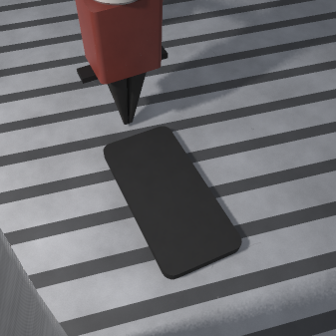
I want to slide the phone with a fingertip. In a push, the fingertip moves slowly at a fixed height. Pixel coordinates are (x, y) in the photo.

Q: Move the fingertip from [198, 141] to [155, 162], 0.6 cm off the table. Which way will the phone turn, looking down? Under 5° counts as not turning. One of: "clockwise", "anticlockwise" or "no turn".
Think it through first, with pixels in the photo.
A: In the photo, it goes mostly left.
The center of mass is at [167, 194].
The push's line passes above the center of mass.
Pushing left, above the center of mass, turns it counterclockwise.
Answer: anticlockwise
